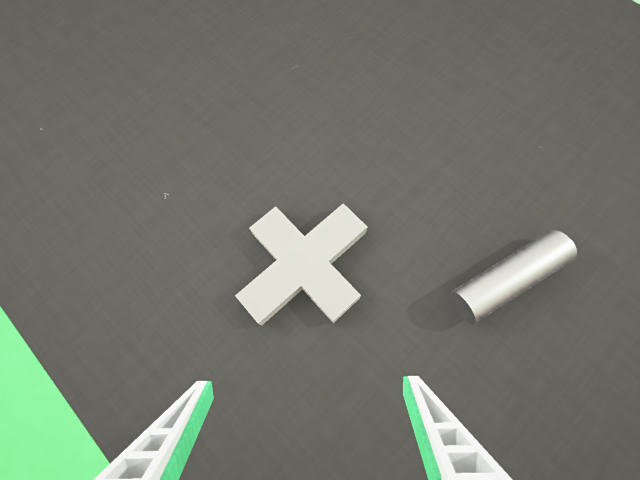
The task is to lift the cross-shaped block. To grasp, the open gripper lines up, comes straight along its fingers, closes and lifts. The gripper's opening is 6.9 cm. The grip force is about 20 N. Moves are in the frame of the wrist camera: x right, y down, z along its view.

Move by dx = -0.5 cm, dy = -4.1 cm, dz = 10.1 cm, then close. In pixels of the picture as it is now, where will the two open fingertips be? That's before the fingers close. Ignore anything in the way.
(250, 261) and (358, 257)

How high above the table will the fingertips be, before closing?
0.5 cm

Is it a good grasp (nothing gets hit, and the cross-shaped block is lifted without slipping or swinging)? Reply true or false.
true
